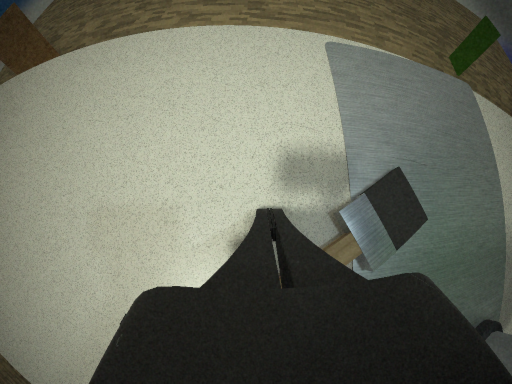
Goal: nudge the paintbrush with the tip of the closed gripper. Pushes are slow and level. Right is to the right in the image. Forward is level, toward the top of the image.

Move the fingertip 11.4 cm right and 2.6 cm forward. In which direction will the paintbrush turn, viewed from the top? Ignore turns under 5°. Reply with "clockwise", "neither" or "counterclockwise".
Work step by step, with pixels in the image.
The push goes from (269, 213) to (401, 179).
In the image, it goes mostly right.
The center of mass is at (362, 235).
The push's line passes above the center of mass.
Pushing right, above the center of mass, turns it clockwise.
Answer: clockwise

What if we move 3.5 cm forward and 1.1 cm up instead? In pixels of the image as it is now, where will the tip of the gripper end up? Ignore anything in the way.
(269, 161)

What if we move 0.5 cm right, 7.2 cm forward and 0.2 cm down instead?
(273, 123)
